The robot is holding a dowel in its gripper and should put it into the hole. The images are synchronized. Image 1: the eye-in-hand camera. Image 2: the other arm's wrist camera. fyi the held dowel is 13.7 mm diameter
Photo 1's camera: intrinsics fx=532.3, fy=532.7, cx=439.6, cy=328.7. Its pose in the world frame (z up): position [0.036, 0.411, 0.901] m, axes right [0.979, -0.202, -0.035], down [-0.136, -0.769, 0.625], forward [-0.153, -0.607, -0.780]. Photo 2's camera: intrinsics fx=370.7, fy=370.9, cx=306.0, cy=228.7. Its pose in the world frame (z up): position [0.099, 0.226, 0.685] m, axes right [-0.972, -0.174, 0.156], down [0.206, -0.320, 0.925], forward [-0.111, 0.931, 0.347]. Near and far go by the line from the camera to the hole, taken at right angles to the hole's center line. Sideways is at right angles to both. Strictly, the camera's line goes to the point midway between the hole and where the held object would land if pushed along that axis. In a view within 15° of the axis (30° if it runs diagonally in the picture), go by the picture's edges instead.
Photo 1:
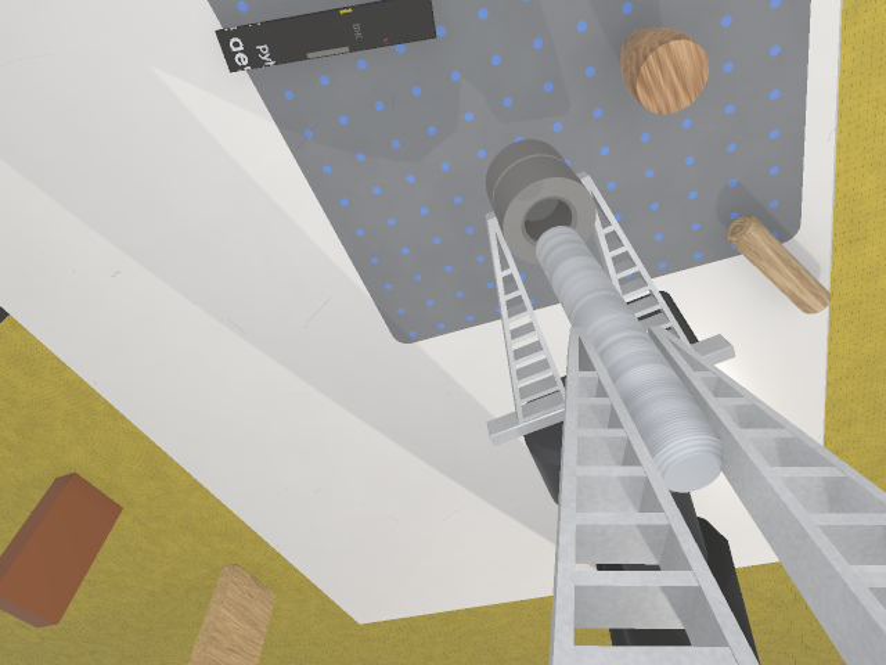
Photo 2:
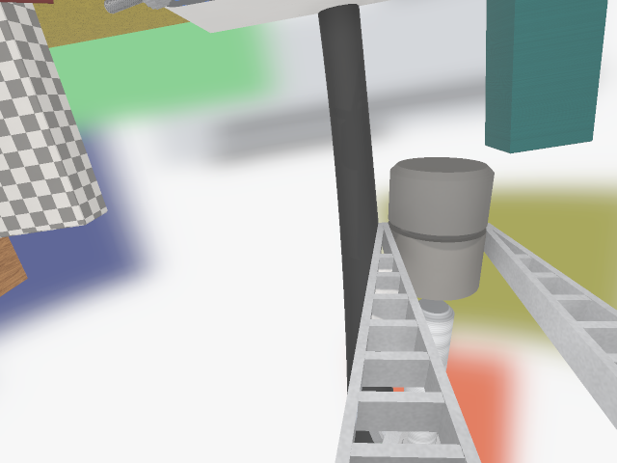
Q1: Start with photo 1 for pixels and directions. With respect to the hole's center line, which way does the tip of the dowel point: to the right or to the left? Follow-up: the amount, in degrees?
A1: Left, 1 degree
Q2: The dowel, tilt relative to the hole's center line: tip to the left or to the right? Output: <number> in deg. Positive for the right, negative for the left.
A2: -1
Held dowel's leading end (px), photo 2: (433, 305)
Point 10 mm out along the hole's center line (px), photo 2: (428, 303)
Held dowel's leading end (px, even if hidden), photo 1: (556, 244)
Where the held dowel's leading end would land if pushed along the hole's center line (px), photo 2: (435, 281)
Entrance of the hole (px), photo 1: (549, 223)
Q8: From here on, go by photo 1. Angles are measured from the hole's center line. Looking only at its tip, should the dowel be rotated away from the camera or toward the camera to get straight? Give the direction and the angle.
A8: Toward the camera, 2°
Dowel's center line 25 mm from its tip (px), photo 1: (581, 285)
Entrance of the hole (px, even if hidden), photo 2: (430, 277)
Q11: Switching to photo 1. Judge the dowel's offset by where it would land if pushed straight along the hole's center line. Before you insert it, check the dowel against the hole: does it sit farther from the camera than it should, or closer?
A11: Farther
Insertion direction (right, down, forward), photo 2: [-0.04, -0.94, -0.34]
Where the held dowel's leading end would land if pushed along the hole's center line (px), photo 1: (548, 230)
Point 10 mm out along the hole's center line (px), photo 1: (557, 237)
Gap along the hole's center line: 9.1 mm
